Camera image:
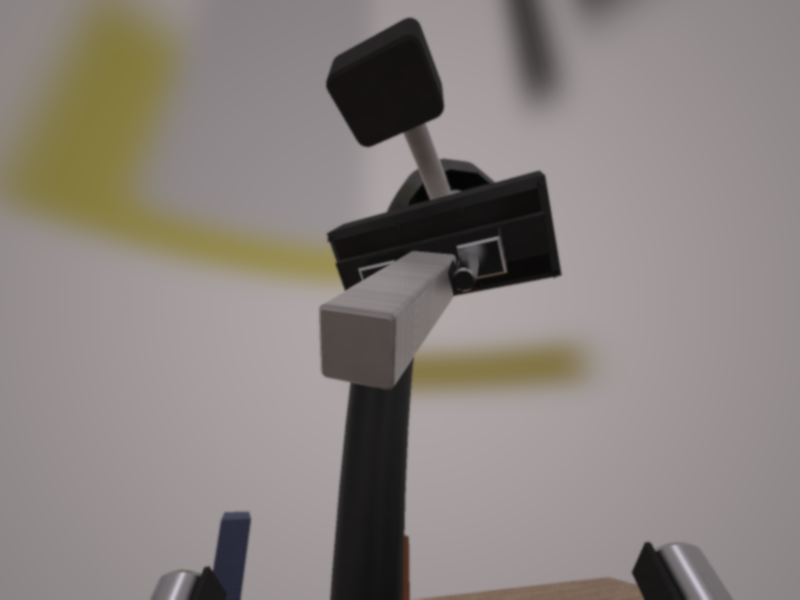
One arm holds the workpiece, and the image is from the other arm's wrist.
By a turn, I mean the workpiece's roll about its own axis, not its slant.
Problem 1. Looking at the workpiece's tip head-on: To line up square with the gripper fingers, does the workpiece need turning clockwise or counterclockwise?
Counterclockwise

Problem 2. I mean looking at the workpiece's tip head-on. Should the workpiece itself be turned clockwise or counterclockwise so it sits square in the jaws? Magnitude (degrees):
Counterclockwise, 17°
